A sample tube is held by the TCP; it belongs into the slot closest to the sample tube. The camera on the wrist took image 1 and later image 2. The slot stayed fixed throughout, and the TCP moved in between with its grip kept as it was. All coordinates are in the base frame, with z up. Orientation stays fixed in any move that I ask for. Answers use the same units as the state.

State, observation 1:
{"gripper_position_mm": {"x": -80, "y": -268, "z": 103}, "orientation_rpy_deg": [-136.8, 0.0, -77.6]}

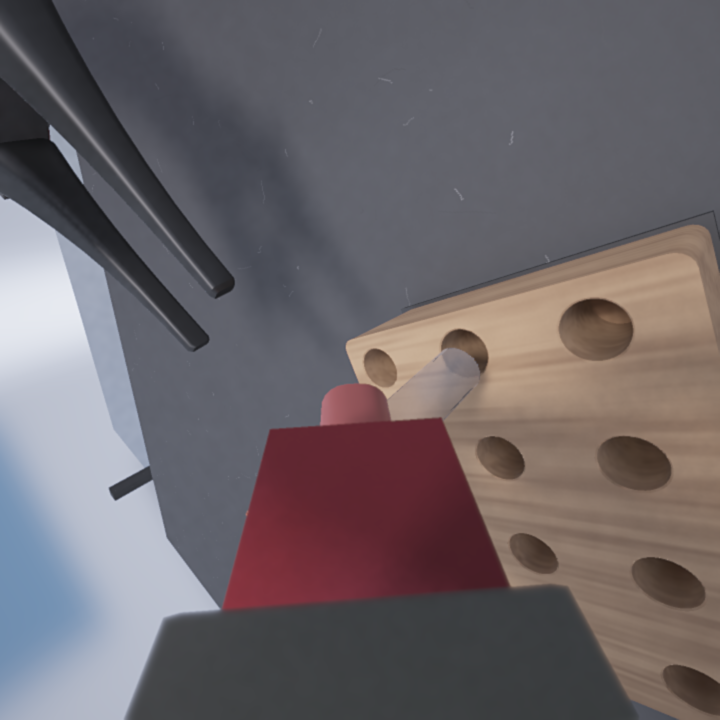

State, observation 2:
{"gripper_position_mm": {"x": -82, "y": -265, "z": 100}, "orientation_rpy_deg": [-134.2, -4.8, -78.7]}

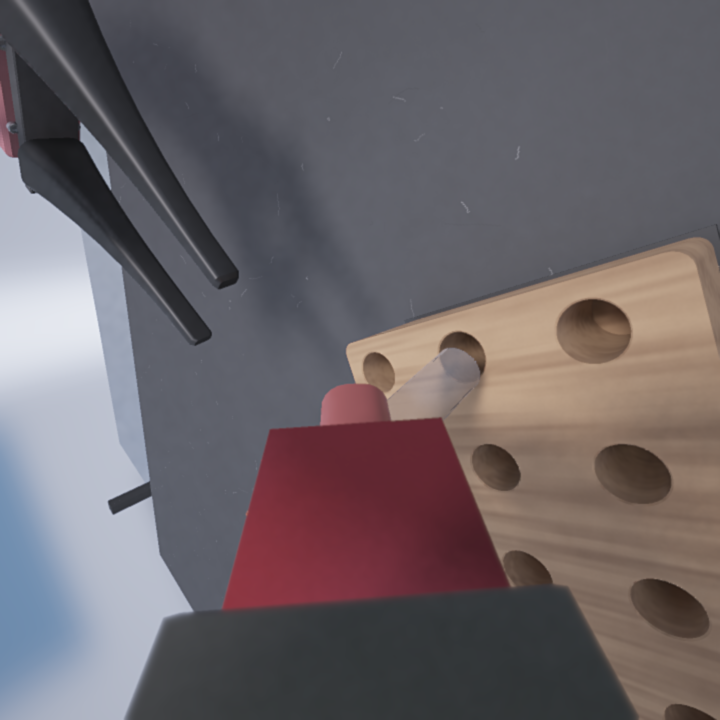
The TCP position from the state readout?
{"x": -82, "y": -265, "z": 100}
